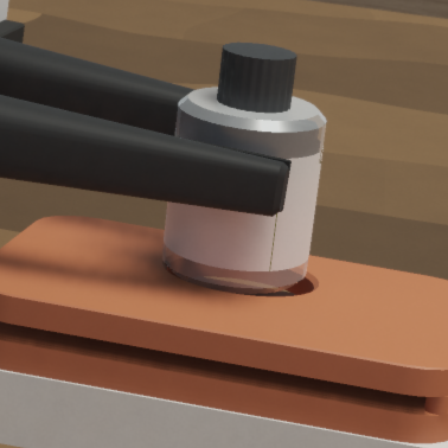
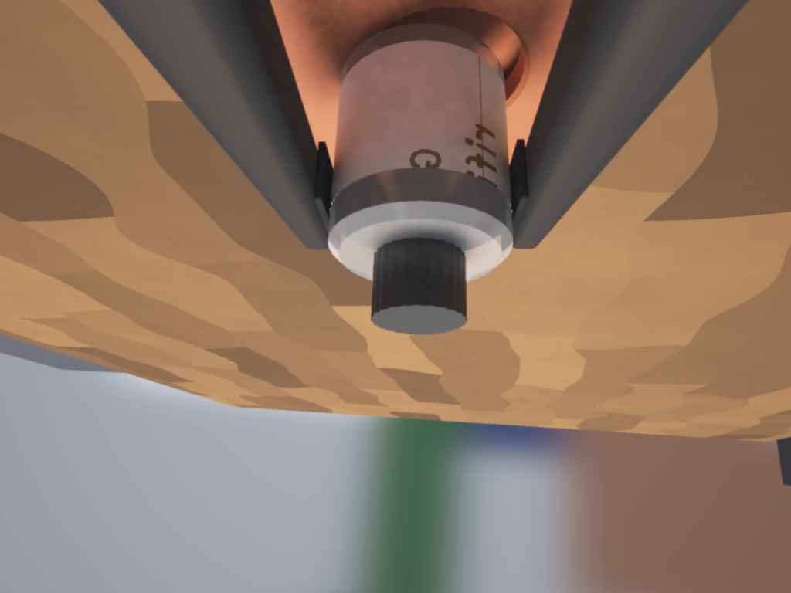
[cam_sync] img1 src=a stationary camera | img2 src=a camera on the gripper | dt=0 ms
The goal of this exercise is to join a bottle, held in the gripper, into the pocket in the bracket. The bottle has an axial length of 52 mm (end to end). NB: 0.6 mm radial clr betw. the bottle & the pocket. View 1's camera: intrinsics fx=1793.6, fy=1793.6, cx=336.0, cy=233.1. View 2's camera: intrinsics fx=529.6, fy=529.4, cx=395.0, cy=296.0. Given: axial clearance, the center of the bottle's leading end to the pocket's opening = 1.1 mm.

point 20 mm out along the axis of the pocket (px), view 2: (448, 162)
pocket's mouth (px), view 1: (241, 272)
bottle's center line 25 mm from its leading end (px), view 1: (246, 167)
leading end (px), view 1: (233, 271)
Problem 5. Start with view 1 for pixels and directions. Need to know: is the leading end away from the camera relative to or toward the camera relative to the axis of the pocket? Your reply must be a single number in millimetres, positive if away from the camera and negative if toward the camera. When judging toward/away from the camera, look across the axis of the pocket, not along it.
-3.9
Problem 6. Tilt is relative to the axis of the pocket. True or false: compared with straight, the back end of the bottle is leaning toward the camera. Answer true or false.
true
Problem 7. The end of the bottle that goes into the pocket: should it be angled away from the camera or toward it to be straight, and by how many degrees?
Toward the camera, 3.6°
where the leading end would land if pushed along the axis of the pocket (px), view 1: (232, 276)
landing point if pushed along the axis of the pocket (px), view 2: (421, 78)
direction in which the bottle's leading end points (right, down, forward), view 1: [-0.13, 0.95, 0.29]
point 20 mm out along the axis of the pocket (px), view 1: (253, 189)
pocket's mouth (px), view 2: (441, 81)
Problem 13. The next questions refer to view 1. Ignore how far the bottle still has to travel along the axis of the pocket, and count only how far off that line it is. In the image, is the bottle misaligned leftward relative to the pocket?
Yes
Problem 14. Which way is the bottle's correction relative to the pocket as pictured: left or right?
Right
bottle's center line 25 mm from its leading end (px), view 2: (420, 186)
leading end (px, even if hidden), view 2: (421, 82)
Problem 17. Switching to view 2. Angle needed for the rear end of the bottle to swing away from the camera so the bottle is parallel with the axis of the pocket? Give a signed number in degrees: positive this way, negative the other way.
0.9
